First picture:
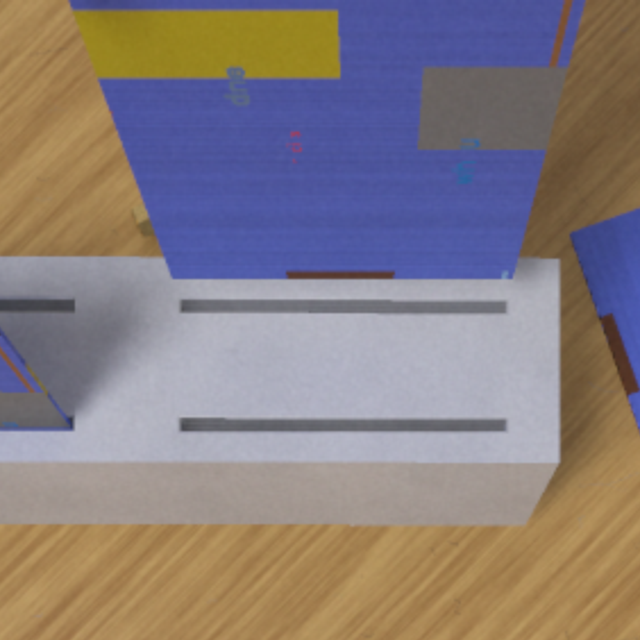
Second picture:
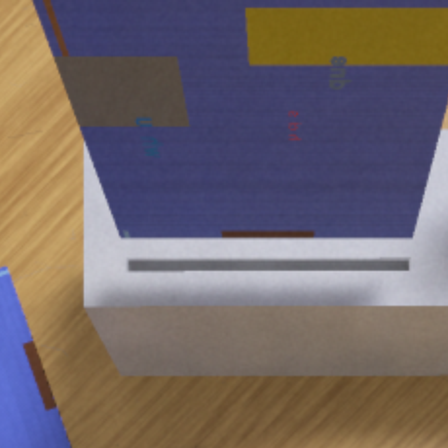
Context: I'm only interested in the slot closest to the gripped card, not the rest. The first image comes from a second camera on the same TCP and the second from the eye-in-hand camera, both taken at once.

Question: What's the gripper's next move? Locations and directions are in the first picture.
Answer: It's lined up and straight, so push it straight in.
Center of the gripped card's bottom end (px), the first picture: (342, 276)
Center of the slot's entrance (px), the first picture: (343, 305)
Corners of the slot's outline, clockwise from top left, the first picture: (181, 298), (506, 299), (506, 312), (181, 311)
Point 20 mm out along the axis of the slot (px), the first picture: (341, 243)
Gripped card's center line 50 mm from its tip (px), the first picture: (330, 58)
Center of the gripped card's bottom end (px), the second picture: (266, 236)
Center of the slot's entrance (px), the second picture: (268, 264)
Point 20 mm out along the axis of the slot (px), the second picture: (264, 211)
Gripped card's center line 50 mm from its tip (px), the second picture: (256, 48)
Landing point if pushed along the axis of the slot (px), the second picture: (268, 263)
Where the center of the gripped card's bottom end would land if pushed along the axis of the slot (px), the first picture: (343, 307)
